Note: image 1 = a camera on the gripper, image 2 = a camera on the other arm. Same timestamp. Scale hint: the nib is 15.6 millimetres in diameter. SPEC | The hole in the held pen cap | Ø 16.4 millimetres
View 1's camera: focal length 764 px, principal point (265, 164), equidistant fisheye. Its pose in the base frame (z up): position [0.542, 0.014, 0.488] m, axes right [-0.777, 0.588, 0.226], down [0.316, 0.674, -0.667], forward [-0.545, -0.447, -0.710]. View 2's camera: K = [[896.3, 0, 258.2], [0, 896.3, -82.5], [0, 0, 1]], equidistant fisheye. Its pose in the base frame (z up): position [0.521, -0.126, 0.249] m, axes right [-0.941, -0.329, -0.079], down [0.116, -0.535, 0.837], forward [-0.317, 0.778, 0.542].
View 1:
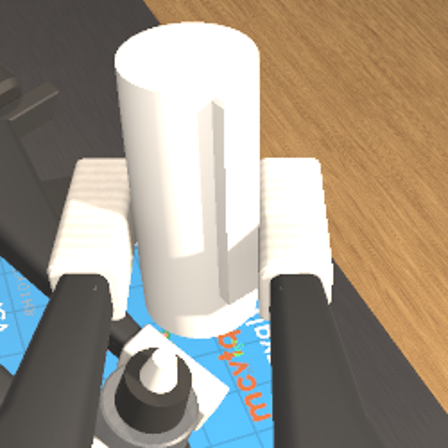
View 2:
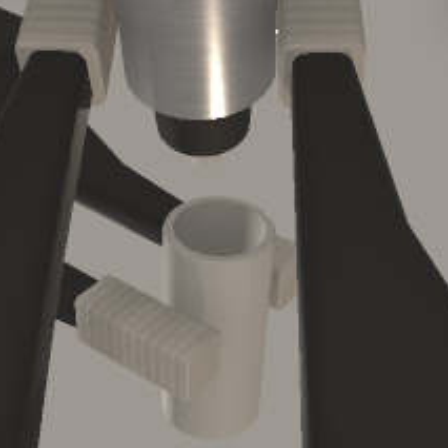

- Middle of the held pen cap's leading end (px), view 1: (200, 296)
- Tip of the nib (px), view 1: (164, 358)
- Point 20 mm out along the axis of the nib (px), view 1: (184, 300)
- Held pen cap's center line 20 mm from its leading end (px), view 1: (195, 209)
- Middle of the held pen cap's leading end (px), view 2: (219, 227)
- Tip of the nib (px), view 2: (205, 155)
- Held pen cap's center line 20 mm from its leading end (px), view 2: (215, 309)
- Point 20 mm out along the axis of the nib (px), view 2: (210, 230)
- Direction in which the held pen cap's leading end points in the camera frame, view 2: [0.06, -0.95, -0.30]
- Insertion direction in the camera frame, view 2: [0.00, -0.84, -0.55]
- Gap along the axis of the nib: 21.8 mm
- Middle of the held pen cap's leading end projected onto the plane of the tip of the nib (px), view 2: (215, 145)
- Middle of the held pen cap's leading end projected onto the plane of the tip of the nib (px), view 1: (177, 359)
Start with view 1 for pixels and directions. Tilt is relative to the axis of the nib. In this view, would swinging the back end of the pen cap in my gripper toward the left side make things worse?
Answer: Yes
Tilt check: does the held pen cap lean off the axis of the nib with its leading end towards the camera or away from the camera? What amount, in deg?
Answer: 2° towards
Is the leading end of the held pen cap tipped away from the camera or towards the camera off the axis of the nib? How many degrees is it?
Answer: 2° towards
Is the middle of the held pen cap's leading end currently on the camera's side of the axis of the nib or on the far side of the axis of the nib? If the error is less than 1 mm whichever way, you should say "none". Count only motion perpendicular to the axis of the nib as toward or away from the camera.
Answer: none
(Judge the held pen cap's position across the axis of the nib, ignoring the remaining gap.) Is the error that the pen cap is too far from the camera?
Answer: Yes
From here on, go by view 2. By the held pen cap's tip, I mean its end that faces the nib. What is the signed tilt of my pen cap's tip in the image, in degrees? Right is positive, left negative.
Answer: 5°
